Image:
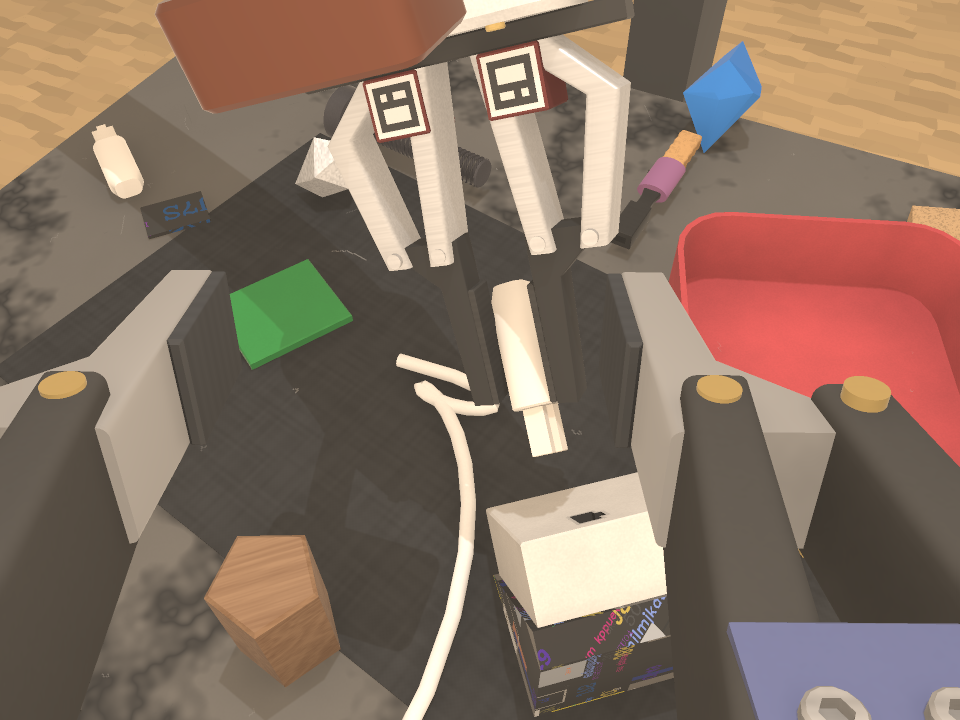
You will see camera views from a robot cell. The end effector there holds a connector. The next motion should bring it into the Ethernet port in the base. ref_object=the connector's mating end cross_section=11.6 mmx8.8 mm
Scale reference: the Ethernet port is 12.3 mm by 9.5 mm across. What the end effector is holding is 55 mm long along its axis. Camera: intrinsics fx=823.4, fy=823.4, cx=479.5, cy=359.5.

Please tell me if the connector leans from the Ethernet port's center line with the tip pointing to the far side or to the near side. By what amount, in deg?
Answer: 7.4° to the near side
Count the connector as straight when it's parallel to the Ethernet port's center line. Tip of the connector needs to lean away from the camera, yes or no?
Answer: Yes
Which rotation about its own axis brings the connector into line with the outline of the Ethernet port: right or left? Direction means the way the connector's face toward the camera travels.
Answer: right
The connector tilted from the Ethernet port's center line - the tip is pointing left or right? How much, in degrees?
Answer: 0.5° right
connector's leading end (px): (549, 453)
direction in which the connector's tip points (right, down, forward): [0.21, 0.97, -0.12]
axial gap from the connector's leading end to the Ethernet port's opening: 21 mm
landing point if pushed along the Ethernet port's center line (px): (563, 520)
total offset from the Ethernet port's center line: 7 mm
